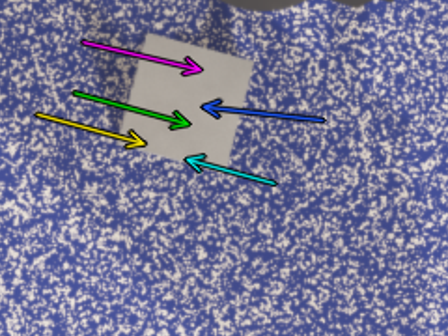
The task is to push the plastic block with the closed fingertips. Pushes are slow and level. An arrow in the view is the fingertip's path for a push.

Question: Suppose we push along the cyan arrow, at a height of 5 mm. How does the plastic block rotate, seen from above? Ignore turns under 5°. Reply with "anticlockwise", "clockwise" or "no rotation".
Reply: clockwise
